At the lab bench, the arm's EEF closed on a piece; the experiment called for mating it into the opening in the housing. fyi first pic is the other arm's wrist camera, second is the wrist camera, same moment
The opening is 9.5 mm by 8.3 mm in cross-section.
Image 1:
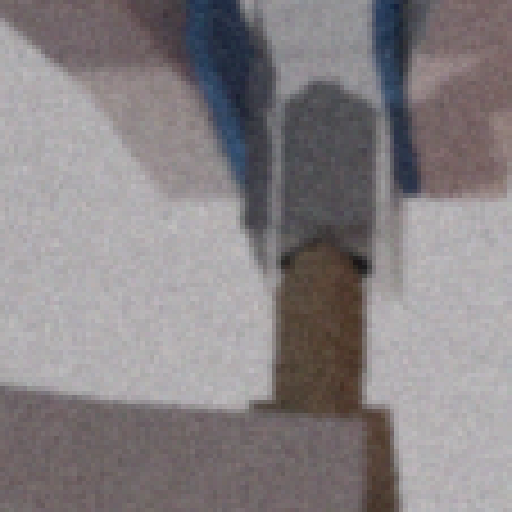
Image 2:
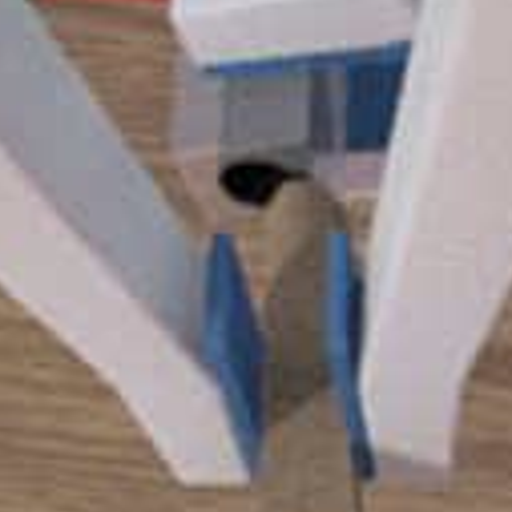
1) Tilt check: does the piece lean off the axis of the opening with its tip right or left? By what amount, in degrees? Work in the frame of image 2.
4.5° left
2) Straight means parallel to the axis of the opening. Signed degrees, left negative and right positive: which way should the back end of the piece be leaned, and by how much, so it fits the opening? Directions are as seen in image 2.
-4.5°
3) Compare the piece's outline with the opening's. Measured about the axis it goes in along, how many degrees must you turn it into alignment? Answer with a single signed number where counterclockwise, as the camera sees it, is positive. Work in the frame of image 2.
+10.4 degrees
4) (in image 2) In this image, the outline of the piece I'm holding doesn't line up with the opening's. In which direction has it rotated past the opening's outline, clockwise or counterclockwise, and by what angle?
Clockwise, 10.4°.
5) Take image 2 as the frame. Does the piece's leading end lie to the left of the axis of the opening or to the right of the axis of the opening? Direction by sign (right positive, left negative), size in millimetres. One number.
4.2
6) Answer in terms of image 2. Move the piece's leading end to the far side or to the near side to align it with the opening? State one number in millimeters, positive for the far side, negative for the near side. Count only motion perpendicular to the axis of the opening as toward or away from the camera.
1.2
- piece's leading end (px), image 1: (322, 259)
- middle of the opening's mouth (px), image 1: (324, 267)
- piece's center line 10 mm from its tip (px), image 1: (319, 366)
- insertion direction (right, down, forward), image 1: [0.00, -0.96, 0.28]
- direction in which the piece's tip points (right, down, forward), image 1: [-0.02, -0.94, 0.35]
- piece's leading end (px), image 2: (299, 192)
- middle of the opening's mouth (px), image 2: (258, 184)
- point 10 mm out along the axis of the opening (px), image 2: (254, 270)
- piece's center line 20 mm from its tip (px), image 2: (308, 369)
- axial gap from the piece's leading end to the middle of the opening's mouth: 1.3 mm
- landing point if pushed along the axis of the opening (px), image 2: (299, 181)
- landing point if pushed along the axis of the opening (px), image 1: (322, 244)
